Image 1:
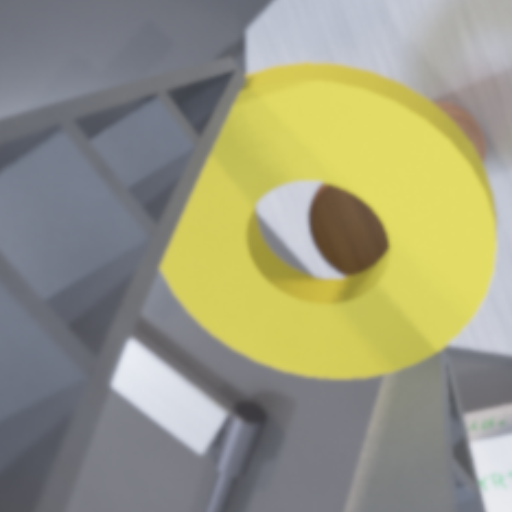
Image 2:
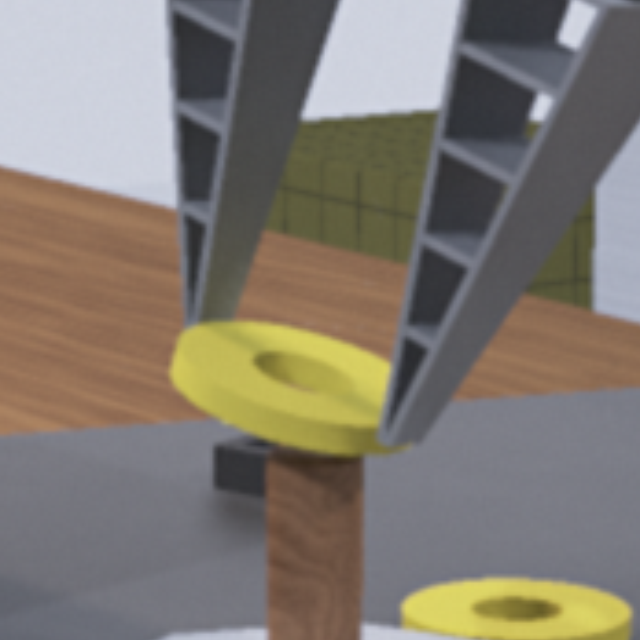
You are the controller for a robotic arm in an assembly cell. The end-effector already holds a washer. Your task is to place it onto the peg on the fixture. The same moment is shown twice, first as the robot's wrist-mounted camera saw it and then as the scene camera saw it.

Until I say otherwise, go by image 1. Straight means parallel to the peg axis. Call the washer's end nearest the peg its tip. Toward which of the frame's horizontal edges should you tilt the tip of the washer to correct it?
Toward the bottom edge
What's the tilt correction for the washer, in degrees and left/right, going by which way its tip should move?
10° right
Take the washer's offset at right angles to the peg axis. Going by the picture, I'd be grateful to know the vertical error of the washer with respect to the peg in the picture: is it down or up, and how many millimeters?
Up, 4 mm
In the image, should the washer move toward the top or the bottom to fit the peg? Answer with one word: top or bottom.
bottom
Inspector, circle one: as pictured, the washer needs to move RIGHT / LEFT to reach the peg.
Right
